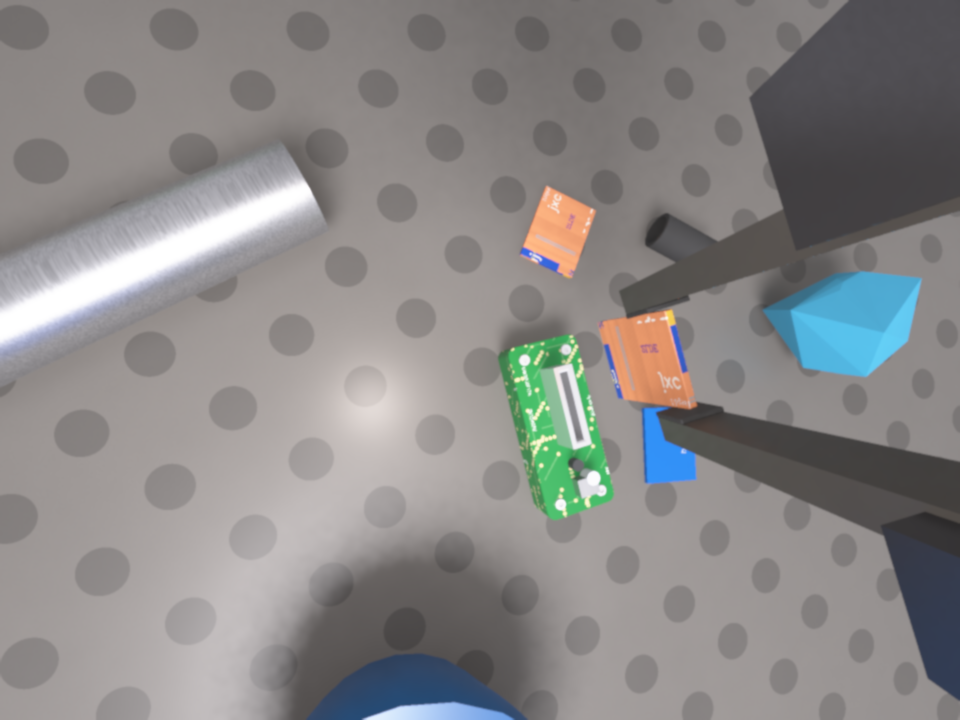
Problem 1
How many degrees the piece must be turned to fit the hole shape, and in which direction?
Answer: 3° clockwise
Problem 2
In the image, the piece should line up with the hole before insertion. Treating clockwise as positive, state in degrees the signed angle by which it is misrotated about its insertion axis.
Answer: -3°
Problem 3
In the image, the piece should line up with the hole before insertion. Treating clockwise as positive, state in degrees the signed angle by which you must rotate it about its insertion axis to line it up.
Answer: +3°
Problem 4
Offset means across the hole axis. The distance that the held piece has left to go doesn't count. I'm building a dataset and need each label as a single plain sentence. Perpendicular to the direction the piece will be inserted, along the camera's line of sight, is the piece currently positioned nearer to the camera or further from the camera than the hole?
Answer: It is positioned further from the camera.
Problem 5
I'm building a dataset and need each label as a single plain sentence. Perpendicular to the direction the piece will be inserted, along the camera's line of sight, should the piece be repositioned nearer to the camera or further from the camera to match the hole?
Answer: It should be repositioned nearer to the camera.
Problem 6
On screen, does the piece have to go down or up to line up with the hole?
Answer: Down
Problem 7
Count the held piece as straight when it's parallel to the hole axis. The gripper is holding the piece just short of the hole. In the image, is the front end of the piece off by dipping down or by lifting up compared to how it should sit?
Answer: up
